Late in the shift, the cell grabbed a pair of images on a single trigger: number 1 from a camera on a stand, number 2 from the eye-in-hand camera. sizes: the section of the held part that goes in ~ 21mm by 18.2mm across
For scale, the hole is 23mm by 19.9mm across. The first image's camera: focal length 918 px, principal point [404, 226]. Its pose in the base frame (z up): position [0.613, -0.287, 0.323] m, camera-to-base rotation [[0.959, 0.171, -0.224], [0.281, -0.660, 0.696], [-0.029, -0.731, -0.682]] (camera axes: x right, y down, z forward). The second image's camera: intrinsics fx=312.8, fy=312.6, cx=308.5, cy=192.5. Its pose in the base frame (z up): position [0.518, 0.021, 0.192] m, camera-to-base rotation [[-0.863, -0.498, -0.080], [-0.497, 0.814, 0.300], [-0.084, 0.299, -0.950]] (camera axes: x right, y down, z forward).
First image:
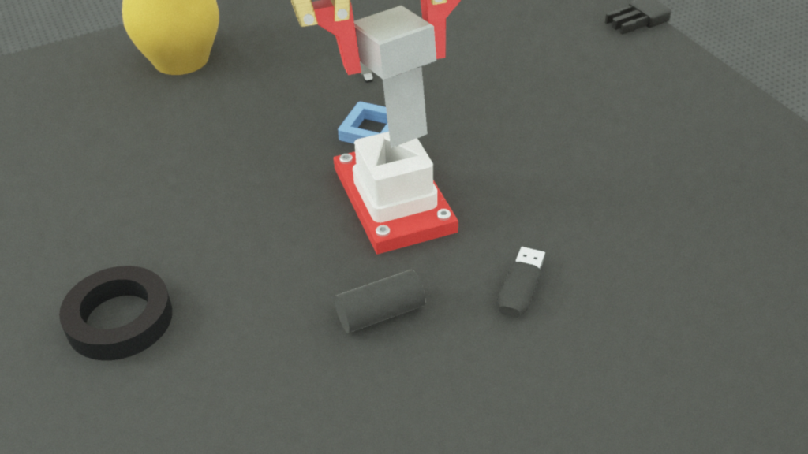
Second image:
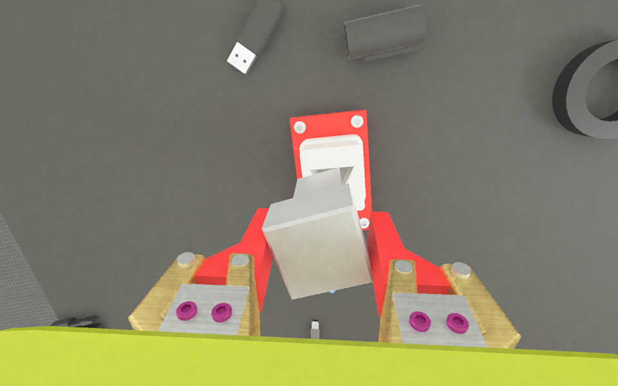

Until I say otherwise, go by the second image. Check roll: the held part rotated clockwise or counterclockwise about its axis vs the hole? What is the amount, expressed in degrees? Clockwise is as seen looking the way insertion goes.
Counterclockwise, 11°
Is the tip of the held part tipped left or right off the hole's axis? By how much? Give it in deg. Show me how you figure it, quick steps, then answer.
Tip at [321, 183]
50 mm back along its center line: [320, 237]
If it were straight, that would be at [315, 224]
The difference has a component of 6.7 px right
At about 2.95 px/mm, that's 6.7 / 2.95 = 2.3 mm
Its back end leans asin(2.3 / 50) = 3° that way, so its tip points left
=> Left, 3°
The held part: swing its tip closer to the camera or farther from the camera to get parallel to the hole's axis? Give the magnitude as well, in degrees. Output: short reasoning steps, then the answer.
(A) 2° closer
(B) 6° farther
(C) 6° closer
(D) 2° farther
If it were straight, the held part would be seen about 16° from end-on
It's seen about 22° from end-on
Its back end leans 22 - 16 = 6° farther from the camera, so its tip points closer to the camera
=> B
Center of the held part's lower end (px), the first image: [403, 137]
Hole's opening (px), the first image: [393, 152]
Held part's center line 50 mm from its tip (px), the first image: [393, 46]
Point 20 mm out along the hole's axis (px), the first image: [391, 120]
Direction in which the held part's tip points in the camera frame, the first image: [0.09, 0.79, 0.61]
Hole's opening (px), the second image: [332, 180]
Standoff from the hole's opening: 9.1 mm
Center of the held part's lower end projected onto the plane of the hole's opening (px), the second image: [322, 178]
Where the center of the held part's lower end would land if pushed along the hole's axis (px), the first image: [403, 151]
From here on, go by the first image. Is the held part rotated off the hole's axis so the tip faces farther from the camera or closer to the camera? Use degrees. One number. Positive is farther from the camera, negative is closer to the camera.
-5
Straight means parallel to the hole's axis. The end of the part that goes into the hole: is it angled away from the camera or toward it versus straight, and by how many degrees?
Toward the camera, 5°
